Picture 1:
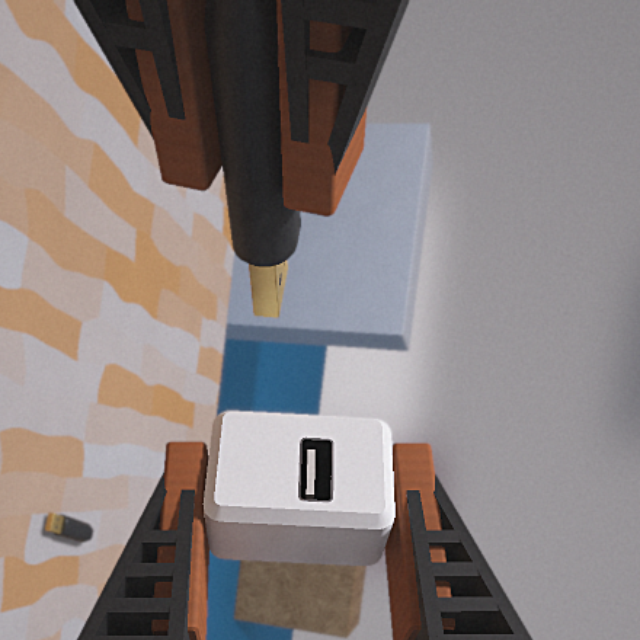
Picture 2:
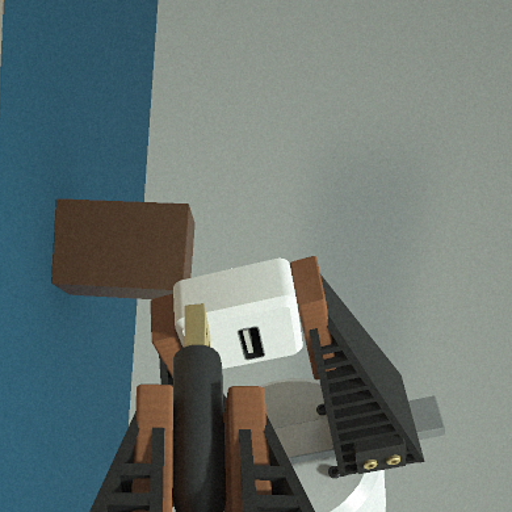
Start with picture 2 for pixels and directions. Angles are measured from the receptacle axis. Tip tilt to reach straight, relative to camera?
3.6° away from the camera.
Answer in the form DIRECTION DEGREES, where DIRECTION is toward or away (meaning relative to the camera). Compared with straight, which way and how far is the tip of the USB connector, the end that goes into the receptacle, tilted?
toward 3.6
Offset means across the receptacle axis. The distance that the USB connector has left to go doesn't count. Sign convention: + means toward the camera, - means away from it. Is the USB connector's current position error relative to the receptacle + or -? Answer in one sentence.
The error is +.
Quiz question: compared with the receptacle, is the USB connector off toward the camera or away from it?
Toward it
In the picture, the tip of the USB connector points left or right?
right
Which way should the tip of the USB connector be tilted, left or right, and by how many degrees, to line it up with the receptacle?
Left, 3.3 degrees
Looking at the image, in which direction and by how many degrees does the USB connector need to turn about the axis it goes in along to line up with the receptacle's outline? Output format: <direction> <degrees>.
counterclockwise 5.3
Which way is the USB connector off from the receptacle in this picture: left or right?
left
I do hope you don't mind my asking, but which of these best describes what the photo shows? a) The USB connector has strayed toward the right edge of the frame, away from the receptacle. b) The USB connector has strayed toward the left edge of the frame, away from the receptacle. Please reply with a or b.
b
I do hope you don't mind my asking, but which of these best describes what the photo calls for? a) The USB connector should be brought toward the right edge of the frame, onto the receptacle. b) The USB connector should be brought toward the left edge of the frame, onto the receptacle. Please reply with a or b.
a
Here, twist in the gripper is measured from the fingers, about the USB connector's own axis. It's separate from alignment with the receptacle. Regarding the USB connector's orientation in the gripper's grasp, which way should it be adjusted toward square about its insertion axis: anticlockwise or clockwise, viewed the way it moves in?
Clockwise
